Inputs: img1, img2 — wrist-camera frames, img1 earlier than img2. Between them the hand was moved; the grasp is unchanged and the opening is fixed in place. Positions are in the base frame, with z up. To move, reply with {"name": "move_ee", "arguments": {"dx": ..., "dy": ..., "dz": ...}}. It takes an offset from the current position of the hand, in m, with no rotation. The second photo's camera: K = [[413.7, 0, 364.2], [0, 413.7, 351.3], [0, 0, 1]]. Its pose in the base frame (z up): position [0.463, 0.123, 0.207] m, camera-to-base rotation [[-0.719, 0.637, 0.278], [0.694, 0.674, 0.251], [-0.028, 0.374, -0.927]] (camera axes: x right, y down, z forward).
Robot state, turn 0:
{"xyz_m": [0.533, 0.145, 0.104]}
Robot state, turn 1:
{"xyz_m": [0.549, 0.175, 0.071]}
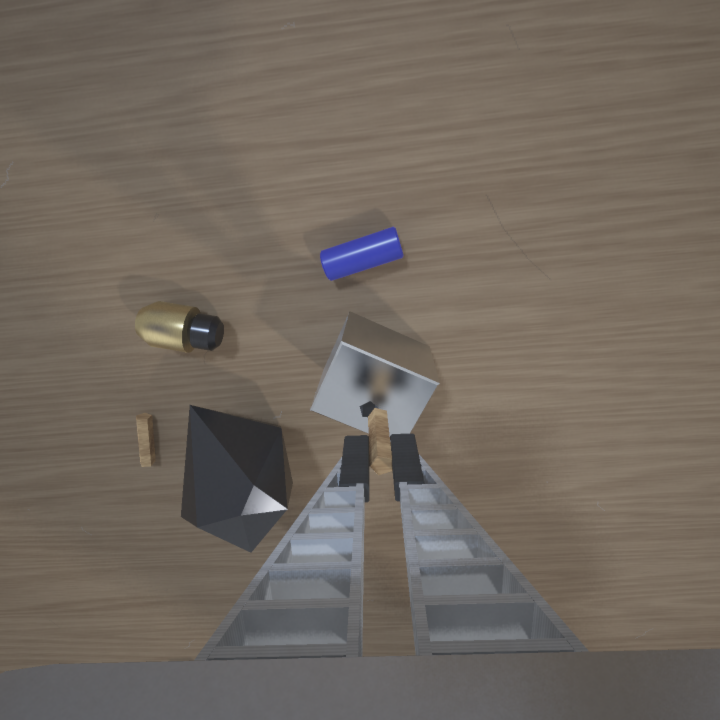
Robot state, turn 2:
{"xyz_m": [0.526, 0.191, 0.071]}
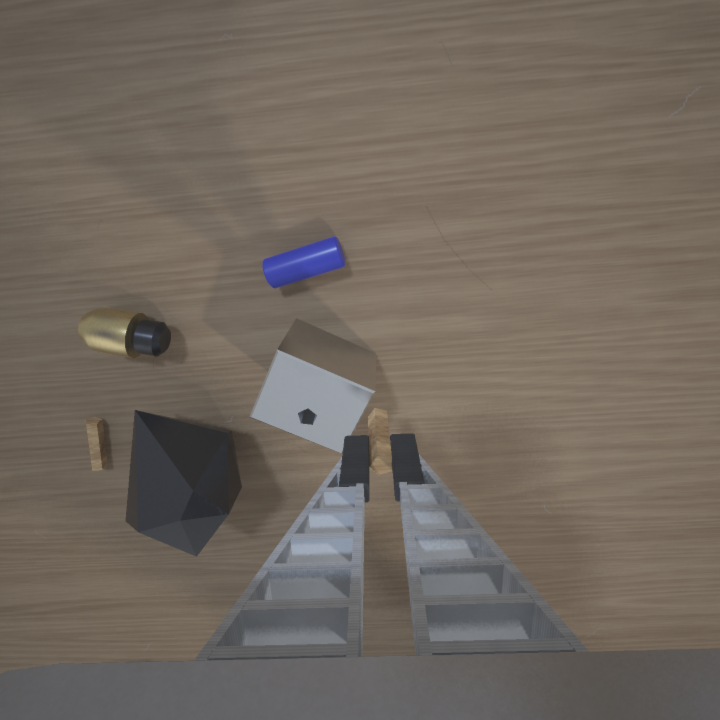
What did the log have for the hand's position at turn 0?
[0.533, 0.145, 0.104]
